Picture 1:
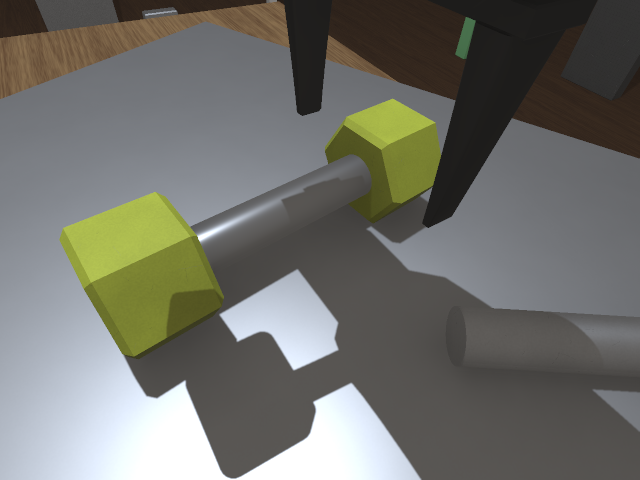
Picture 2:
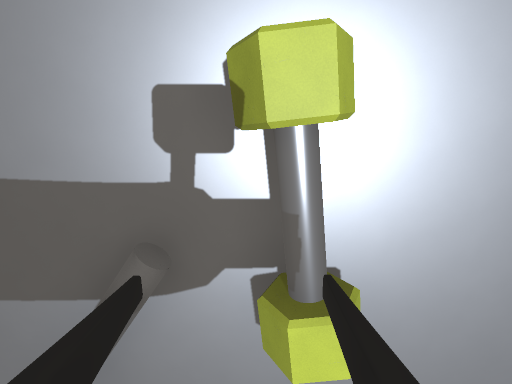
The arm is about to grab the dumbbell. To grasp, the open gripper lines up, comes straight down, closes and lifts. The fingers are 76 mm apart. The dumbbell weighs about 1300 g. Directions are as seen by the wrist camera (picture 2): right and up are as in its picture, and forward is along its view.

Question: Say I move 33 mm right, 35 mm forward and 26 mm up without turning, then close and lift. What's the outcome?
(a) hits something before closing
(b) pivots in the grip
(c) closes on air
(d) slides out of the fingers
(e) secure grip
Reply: d

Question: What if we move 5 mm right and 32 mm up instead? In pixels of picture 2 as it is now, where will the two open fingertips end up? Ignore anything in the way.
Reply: [153, 210] and [334, 209]

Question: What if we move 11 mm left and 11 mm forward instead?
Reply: [126, 278] and [292, 277]

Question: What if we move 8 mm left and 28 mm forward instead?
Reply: [147, 268] and [294, 267]

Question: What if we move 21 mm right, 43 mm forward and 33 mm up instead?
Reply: [208, 204] and [342, 203]
